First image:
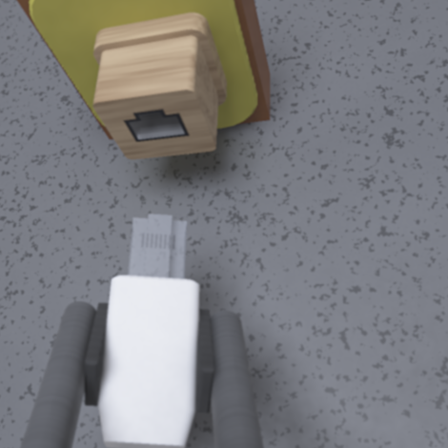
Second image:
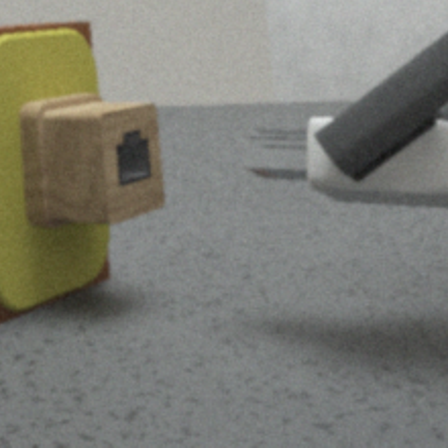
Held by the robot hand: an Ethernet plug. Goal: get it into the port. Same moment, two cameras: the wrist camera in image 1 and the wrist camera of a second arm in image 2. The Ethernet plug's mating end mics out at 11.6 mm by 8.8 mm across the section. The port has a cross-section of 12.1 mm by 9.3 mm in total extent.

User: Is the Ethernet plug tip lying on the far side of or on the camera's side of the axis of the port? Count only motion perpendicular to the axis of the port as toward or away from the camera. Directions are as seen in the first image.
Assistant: Camera's side
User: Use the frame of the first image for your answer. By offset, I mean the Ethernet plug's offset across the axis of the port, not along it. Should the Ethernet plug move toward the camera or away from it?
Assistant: away
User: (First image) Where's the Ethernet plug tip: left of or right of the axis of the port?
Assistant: Right
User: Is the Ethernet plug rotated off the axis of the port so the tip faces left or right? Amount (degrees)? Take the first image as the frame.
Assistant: Left, 1.4°
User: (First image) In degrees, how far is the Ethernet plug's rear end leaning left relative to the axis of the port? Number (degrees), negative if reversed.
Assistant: -1.4
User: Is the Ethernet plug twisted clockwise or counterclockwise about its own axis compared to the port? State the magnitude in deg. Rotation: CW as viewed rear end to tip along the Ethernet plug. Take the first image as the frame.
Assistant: Clockwise, 20.0°
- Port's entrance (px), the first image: (156,128)
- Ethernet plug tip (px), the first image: (159,225)
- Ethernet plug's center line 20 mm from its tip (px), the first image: (153,312)
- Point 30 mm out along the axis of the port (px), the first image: (145,237)
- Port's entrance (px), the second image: (133,161)
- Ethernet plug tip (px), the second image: (254,157)
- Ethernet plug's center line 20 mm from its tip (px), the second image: (347,161)
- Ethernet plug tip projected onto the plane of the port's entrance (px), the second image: (141,152)
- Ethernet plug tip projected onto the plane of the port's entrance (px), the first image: (169,122)
